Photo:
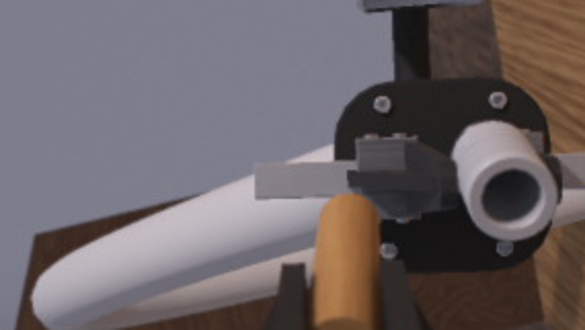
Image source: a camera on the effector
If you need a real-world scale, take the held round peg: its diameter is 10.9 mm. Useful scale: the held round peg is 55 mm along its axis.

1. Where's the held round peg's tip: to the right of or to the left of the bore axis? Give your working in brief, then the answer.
Leading end at (348, 222), bore at (512, 198)
Gap along the axis ≈ 4.6 mm
Pushed straight in, it lands at (347, 213)
Its miss has a component of 162.4 px to the left
Scale that way ≈ 5.46 px/mm
Offset = 162.4 / 5.46 = 29.7 mm
=> Left
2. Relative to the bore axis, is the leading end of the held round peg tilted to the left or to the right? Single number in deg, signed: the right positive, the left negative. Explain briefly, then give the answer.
Leading end at (348, 222)
30 mm back along its center line: (345, 284)
If it were straight, that would be at (353, 287)
The difference has a component of 6.8 px to the left
At about 6.41 px/mm, that's 6.8 / 6.41 = 1.1 mm
Its tail end leans asin(1.1 / 30) = 2° that way, so its leading end points to the right
=> 2
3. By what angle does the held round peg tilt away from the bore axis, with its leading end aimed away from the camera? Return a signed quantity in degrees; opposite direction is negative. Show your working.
Leading end at (348, 222)
30 mm back along its center line: (345, 284)
If it were straight, that would be at (353, 287)
The difference has a component of 3.9 px nearer to the camera
At about 6.05 px/mm, that's 3.9 / 6.05 = 0.6 mm
Its tail end leans asin(0.6 / 30) = 1° that way, so its leading end points further from the camera
=> 1
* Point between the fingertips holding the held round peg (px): (342, 281)
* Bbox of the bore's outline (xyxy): [482, 170, 543, 227]
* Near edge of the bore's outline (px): (505, 171)
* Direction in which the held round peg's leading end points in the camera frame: [0.09, -0.21, 0.97]
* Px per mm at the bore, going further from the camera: 5.2
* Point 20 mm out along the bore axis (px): (533, 237)
